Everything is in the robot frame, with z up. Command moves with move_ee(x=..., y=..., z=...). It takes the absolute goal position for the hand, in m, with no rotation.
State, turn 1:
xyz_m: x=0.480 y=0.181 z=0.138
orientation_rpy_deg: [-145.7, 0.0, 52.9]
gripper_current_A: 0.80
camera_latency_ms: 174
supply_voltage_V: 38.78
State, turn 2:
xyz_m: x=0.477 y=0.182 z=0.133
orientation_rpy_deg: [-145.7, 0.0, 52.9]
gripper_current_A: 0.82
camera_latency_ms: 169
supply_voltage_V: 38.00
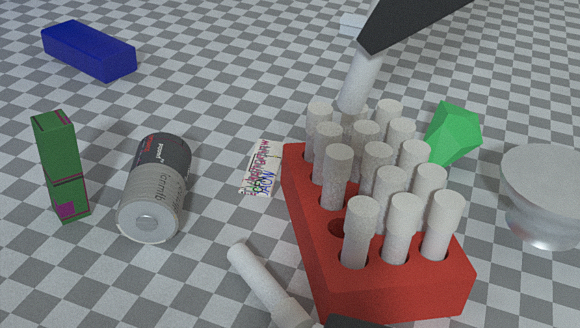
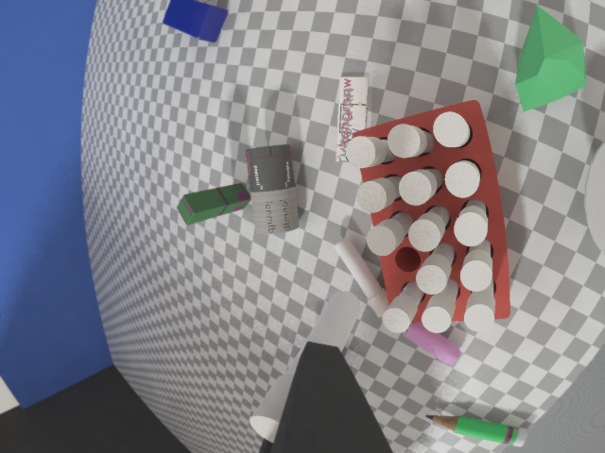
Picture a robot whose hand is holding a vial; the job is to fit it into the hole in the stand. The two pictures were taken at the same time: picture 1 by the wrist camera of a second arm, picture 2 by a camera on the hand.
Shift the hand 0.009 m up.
move_ee(x=0.477, y=0.182, z=0.142)
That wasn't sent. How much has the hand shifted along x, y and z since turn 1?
x=-0.003 y=0.001 z=-0.005
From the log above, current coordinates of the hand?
x=0.477 y=0.182 z=0.133
